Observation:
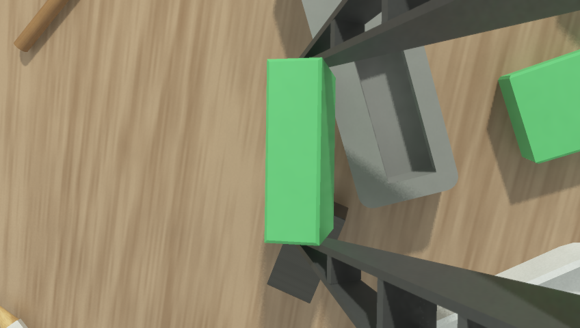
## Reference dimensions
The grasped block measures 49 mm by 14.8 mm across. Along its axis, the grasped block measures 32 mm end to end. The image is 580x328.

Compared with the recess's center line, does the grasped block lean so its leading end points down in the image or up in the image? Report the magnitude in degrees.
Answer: 8° down

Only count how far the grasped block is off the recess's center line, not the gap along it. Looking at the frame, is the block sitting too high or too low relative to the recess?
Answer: Too low

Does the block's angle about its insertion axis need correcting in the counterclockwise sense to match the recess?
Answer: Yes.

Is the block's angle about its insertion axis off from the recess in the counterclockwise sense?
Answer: No.

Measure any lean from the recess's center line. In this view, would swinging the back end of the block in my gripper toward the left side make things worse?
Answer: Yes

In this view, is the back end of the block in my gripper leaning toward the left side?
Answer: Yes
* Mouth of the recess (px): [392, 106]
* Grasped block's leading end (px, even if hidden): [312, 153]
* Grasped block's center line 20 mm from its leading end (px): [300, 152]
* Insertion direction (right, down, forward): [0.17, -0.14, 0.97]
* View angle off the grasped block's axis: 10°
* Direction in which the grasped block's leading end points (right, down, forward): [0.21, 0.00, 0.98]
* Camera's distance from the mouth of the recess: 15.6 cm
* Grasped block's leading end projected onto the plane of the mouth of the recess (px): [315, 150]
